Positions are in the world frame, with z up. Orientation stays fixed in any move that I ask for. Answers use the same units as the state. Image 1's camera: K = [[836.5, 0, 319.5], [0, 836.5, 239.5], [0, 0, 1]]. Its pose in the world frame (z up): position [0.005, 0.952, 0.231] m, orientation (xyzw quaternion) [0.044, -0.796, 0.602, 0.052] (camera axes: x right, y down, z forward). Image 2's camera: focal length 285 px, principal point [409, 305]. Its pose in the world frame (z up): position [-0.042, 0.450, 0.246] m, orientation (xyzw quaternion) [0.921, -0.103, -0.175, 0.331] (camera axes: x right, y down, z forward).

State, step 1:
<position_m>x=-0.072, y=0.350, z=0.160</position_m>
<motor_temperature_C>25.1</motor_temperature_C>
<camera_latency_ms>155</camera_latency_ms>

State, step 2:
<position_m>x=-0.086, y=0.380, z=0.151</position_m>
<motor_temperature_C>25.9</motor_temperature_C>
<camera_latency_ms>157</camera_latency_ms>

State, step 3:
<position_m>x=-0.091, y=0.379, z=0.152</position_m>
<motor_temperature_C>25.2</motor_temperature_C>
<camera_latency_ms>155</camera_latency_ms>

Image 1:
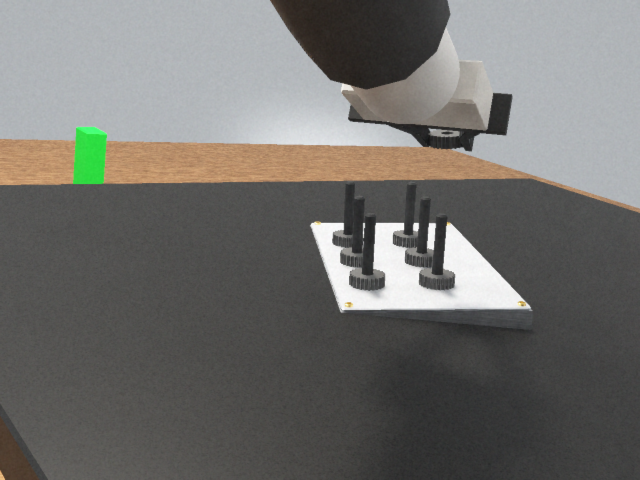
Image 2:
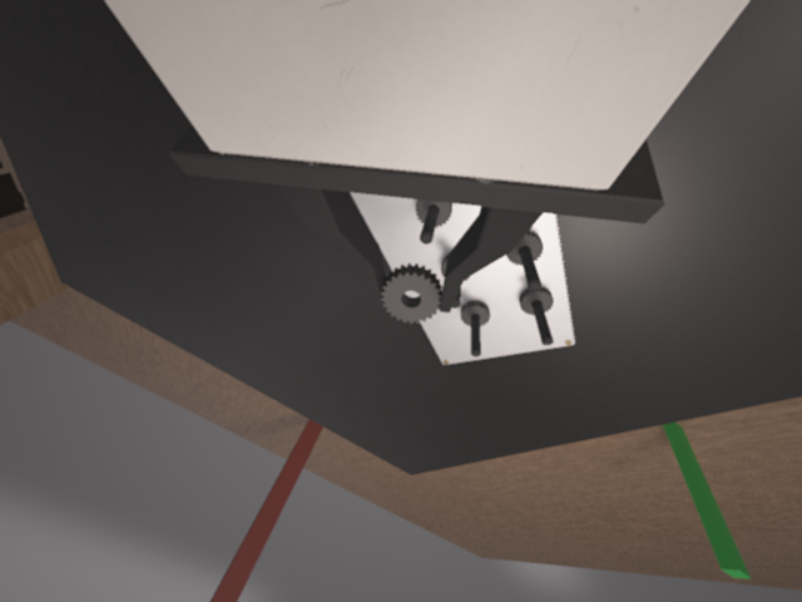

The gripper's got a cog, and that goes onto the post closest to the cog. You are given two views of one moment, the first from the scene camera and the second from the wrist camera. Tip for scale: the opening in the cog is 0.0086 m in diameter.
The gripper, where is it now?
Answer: x=-0.091, y=0.379, z=0.152
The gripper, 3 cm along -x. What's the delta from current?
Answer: x=-0.030, y=0.000, z=0.000
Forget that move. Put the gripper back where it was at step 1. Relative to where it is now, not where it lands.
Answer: x=0.019, y=-0.029, z=0.008
